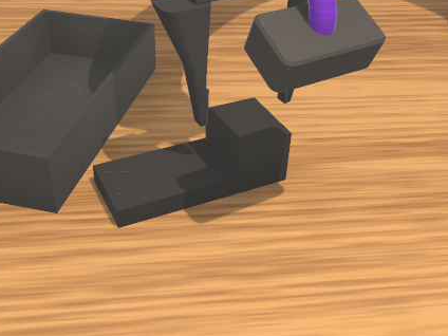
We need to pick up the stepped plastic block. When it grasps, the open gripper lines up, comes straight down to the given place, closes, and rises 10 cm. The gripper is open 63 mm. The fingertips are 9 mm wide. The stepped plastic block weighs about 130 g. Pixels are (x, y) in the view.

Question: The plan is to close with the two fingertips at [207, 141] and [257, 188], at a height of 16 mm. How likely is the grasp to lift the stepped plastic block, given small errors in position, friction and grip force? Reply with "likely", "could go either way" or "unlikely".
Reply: unlikely
